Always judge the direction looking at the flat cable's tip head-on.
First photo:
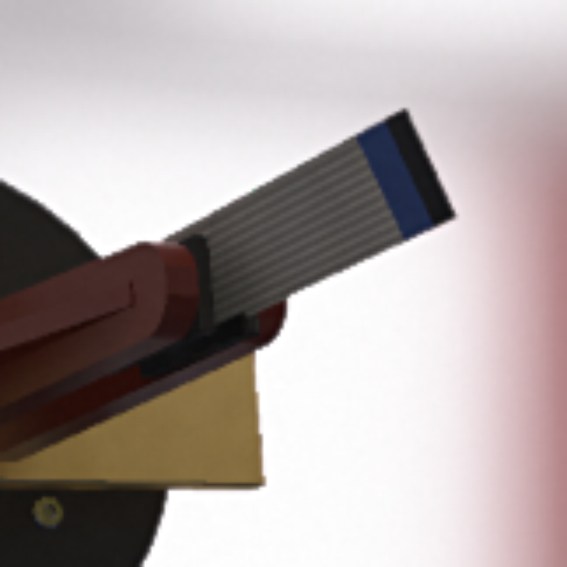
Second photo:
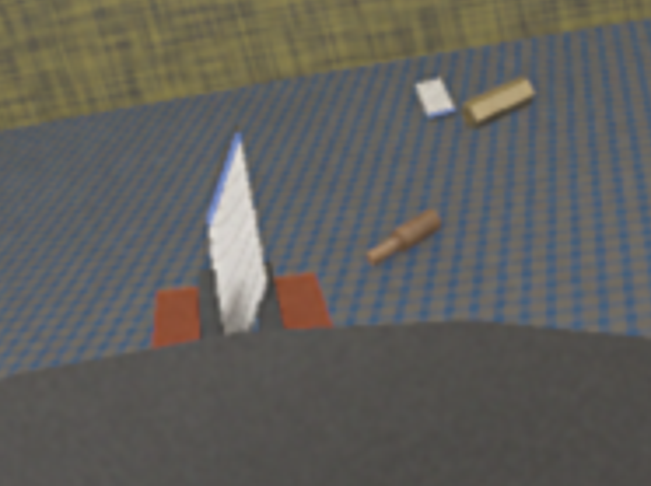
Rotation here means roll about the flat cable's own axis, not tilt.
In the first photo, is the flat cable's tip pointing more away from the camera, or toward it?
Toward
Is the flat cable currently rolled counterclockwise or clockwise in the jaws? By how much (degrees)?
Counterclockwise, 24 degrees
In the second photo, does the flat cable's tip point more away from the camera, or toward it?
Away
